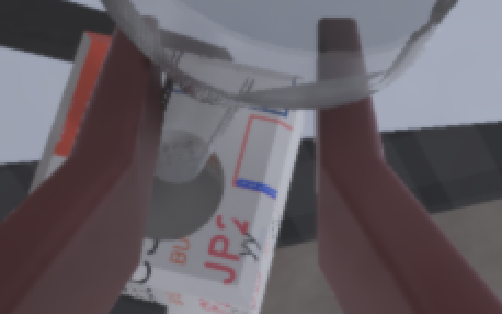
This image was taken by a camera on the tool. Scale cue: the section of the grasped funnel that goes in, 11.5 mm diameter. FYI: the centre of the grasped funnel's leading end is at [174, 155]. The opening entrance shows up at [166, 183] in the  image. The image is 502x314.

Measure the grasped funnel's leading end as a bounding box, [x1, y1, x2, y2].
[144, 128, 204, 183]
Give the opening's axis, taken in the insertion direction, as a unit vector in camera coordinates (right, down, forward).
[-0.03, 0.44, 0.90]
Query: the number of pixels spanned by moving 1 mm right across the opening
6.6
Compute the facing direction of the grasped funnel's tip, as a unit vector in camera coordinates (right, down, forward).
[-0.31, 0.57, 0.76]
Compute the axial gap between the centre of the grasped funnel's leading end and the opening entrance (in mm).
6.8 mm
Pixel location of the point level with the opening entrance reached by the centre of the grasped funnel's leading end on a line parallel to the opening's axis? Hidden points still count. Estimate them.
[178, 169]
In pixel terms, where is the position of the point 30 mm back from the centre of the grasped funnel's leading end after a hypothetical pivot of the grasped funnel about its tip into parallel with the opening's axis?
[153, 77]
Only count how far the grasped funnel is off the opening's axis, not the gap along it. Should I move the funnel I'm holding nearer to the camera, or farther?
I should move it nearer.
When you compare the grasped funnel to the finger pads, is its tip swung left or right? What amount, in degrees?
Left, 16°
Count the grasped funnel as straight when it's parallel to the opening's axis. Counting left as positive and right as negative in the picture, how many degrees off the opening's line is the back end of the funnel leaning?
-19°
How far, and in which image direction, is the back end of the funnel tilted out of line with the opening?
19° to the right
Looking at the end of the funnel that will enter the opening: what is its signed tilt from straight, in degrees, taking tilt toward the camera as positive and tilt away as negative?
5°
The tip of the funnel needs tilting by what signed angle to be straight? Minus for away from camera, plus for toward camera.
-5°
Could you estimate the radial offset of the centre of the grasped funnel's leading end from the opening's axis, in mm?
2.8 mm
